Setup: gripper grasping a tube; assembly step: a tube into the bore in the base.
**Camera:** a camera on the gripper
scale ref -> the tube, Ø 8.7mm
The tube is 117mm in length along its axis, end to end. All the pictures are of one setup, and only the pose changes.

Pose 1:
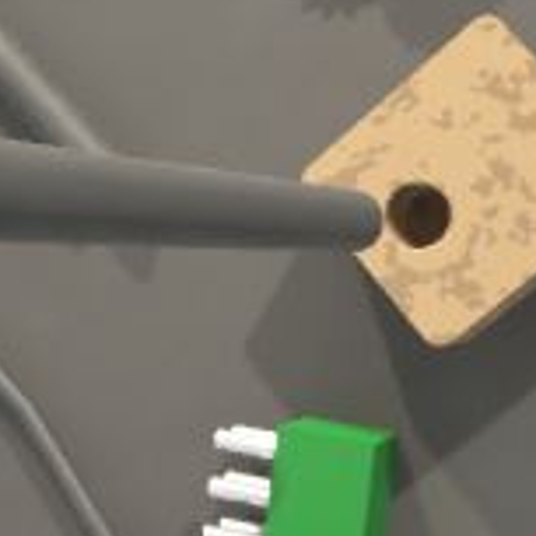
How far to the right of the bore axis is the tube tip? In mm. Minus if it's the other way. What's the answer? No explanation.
-3.9
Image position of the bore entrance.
[417, 216]

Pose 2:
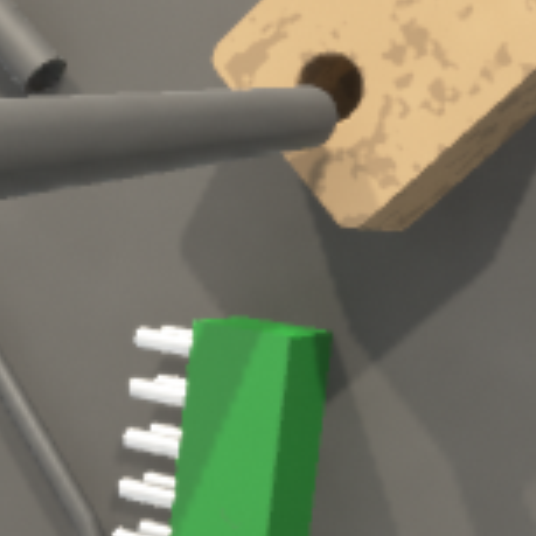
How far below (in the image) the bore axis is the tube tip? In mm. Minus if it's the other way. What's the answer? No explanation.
+4.5
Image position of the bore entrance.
[328, 89]

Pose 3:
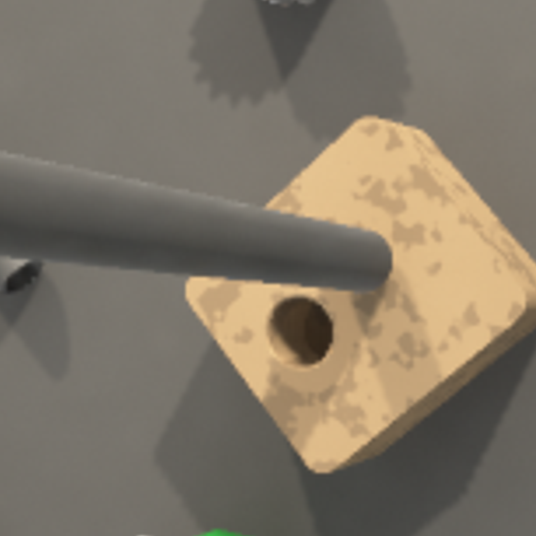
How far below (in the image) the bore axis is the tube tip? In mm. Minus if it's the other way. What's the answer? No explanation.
-9.5
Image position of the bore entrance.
[299, 332]

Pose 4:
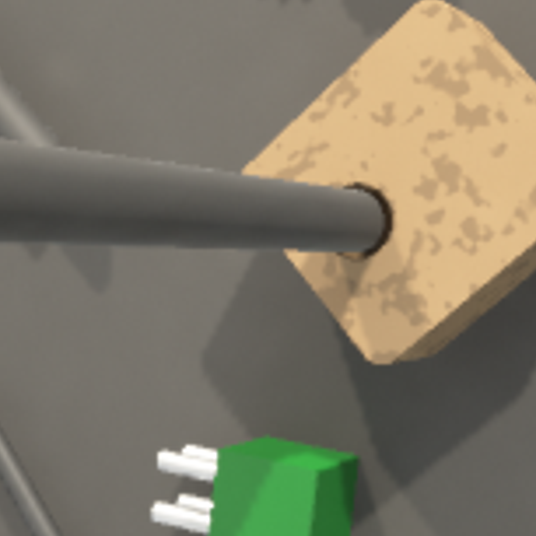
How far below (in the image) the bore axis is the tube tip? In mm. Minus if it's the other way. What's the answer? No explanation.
0.0
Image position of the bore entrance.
[357, 221]

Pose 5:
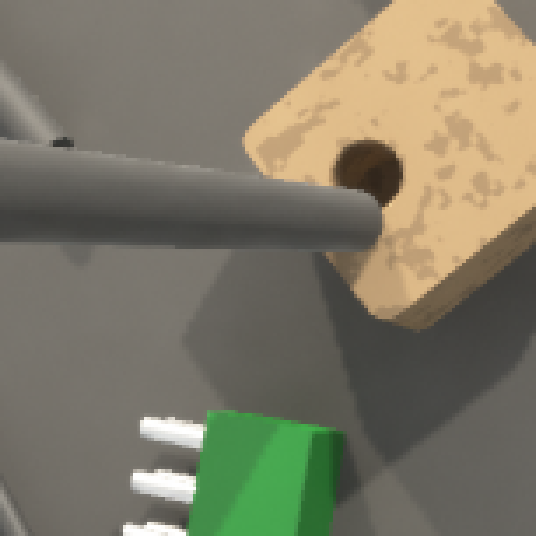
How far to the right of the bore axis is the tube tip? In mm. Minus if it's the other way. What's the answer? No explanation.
-1.6
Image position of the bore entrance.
[365, 177]

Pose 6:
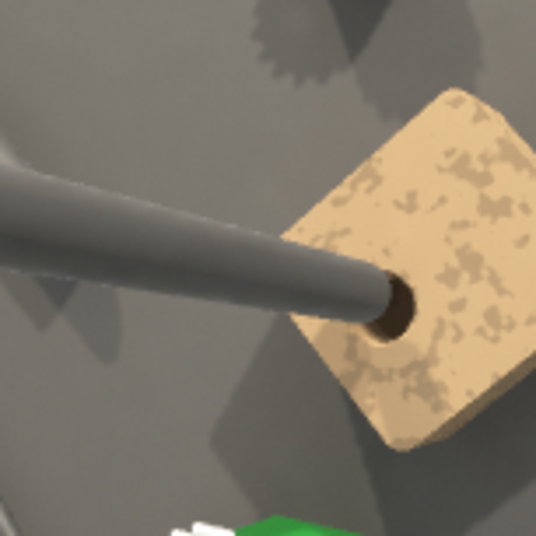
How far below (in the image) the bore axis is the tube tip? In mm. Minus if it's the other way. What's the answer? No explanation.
-2.0
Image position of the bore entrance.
[379, 307]

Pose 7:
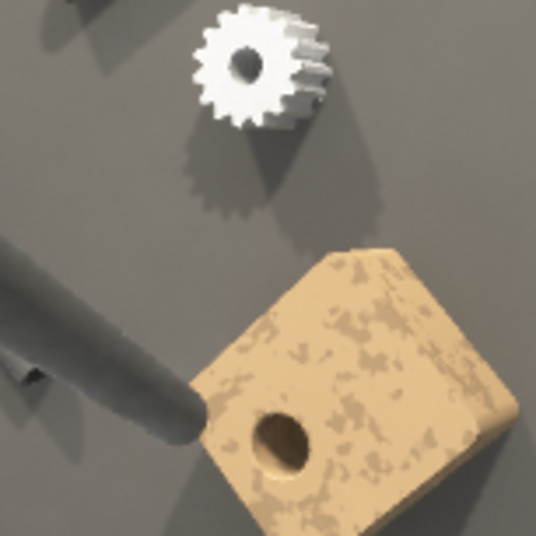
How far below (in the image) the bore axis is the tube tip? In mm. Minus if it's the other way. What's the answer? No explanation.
-8.7
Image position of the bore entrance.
[279, 446]
